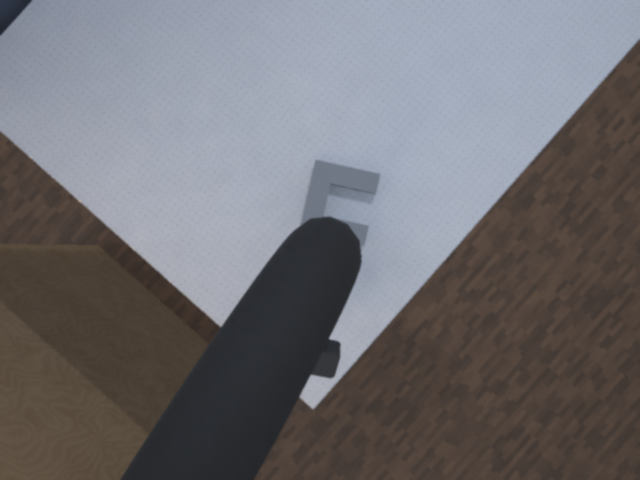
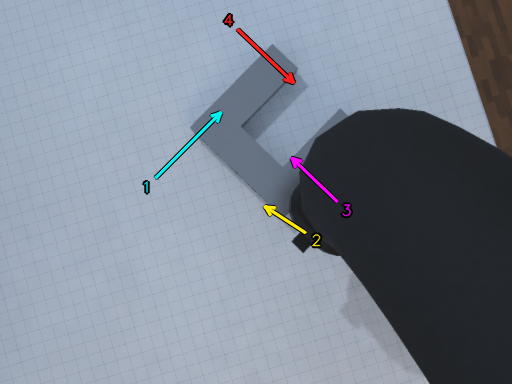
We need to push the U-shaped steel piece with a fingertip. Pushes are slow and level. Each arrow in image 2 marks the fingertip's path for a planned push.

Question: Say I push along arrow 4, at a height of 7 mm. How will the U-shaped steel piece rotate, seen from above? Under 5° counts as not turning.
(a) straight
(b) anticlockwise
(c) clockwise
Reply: c
